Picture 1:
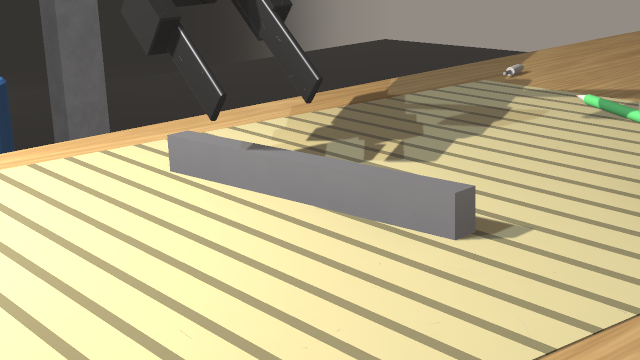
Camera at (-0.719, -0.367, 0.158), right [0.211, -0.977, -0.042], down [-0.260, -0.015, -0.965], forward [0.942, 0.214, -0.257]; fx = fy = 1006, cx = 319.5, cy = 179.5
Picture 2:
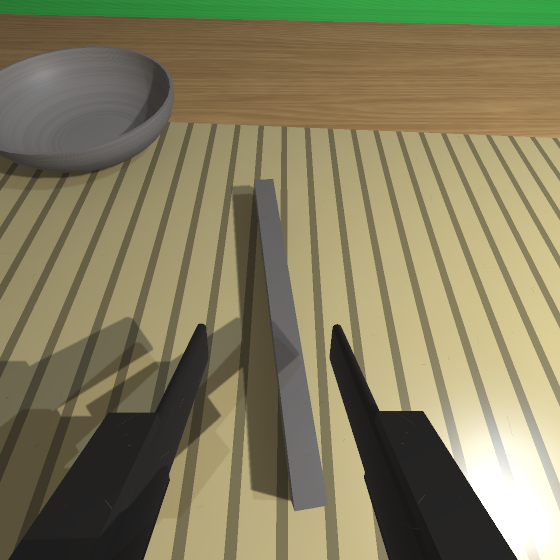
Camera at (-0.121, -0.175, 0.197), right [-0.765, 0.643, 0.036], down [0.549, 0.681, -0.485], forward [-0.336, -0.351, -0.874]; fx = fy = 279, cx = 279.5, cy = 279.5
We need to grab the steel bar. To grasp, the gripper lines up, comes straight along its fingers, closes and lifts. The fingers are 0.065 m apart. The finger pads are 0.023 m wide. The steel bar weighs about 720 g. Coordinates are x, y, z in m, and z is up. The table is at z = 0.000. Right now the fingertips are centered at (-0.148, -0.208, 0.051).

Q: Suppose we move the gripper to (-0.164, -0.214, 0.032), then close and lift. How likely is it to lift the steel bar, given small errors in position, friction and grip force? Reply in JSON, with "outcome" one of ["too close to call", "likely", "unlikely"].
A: {"outcome": "too close to call"}
